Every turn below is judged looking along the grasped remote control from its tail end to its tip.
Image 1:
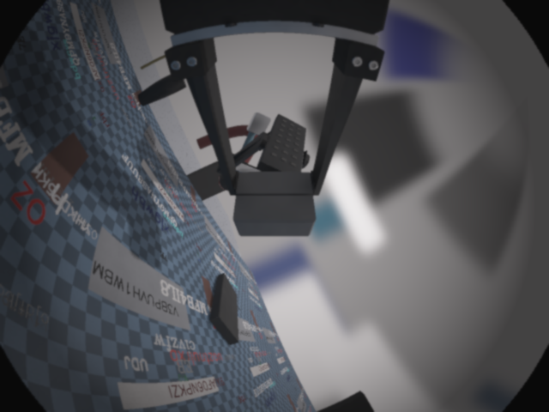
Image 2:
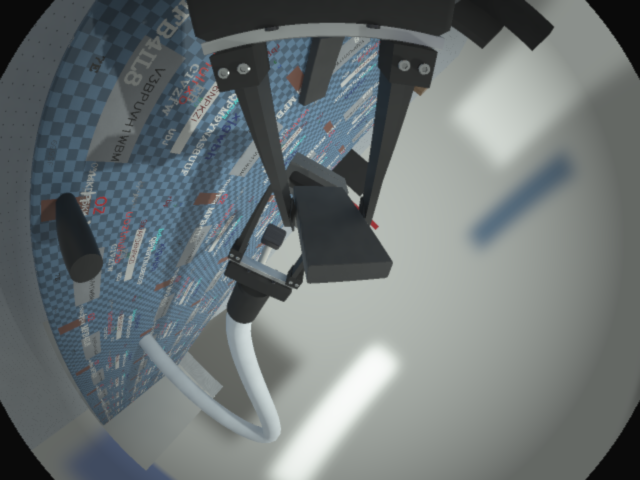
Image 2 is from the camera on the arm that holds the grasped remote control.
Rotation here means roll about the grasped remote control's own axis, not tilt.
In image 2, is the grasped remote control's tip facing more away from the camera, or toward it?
Away
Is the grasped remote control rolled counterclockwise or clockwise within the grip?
Clockwise
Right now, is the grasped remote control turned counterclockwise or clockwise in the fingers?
Clockwise
